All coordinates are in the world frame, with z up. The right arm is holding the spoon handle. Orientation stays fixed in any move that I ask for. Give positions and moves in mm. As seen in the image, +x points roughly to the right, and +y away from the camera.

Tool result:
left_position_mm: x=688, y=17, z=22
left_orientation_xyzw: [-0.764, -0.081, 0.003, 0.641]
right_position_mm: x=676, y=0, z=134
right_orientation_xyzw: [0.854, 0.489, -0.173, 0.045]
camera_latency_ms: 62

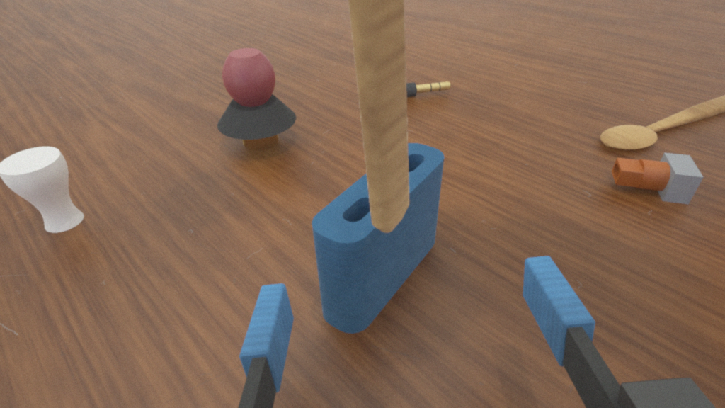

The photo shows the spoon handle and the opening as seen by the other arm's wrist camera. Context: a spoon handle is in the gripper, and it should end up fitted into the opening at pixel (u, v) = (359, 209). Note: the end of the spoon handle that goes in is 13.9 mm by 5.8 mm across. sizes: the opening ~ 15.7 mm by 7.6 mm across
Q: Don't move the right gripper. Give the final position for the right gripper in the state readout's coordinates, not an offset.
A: x=676, y=0, z=134

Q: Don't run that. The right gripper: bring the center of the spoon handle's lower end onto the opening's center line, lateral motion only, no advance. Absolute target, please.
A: x=663, y=31, z=134

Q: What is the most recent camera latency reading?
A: 62 ms
